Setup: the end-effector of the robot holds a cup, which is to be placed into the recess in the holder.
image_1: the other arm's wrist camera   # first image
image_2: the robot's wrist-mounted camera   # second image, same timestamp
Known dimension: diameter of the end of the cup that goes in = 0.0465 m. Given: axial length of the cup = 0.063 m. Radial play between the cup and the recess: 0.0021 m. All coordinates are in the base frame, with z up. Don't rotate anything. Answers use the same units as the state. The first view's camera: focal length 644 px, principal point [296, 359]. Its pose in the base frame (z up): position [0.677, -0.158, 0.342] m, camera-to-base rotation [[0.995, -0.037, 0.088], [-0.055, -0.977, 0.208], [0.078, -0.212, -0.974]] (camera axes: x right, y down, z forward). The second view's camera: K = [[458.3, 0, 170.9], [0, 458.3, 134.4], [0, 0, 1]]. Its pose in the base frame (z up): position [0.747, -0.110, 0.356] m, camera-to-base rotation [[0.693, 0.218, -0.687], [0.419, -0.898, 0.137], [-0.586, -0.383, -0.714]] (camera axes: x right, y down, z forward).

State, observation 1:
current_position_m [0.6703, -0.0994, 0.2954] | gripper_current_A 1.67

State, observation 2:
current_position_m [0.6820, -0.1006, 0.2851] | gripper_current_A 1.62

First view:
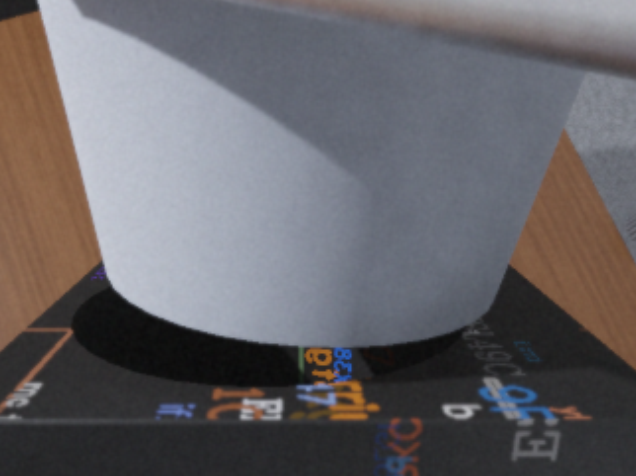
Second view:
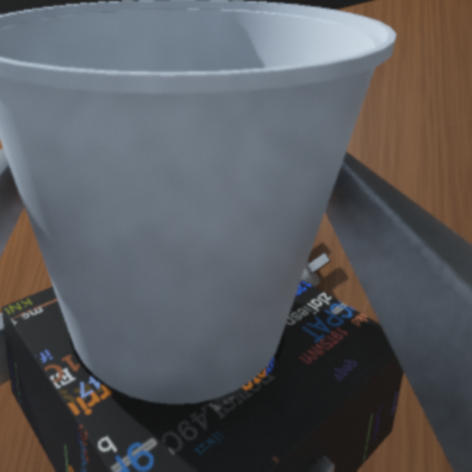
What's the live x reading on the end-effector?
0.6820

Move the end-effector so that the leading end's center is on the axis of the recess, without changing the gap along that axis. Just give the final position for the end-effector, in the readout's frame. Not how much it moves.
[0.6783, -0.0983, 0.2819]

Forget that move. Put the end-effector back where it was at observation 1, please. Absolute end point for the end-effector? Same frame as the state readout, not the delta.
[0.6703, -0.0994, 0.2954]
